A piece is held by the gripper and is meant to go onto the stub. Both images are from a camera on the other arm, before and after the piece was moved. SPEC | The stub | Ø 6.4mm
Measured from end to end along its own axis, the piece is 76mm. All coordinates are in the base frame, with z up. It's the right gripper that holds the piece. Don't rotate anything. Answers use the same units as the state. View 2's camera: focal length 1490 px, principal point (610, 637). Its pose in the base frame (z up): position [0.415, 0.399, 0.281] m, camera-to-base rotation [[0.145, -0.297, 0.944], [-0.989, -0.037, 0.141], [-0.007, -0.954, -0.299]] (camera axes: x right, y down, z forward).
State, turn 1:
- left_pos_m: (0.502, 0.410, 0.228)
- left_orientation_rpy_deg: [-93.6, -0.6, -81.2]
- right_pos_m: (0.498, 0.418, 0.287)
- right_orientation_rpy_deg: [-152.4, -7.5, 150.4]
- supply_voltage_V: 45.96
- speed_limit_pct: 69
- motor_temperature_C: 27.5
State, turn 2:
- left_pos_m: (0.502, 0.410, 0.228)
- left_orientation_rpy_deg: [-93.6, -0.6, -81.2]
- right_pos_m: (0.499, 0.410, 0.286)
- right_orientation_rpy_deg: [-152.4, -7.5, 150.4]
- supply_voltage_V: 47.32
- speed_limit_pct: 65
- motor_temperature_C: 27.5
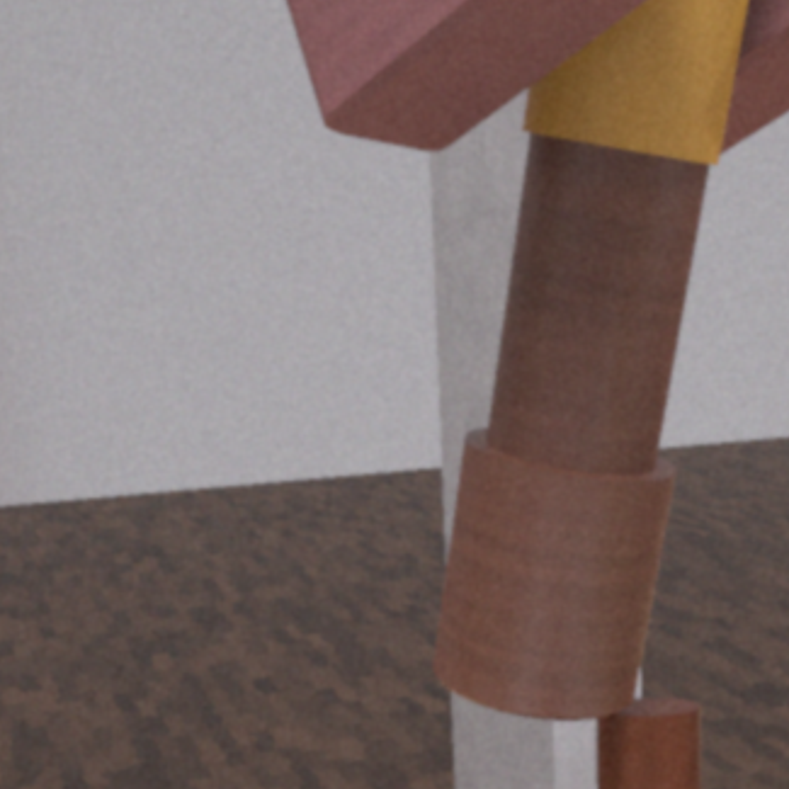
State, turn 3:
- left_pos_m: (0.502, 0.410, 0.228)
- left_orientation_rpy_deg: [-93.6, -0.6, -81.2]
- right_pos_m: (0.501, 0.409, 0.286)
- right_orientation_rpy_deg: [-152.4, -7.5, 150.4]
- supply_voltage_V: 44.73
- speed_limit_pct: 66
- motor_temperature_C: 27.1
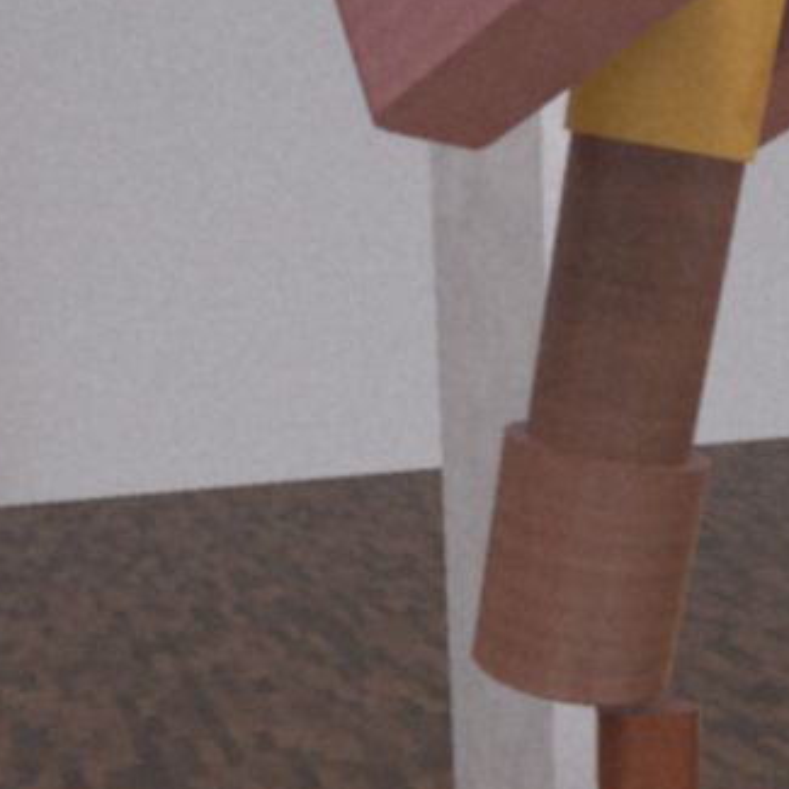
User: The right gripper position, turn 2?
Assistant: (0.499, 0.410, 0.286)
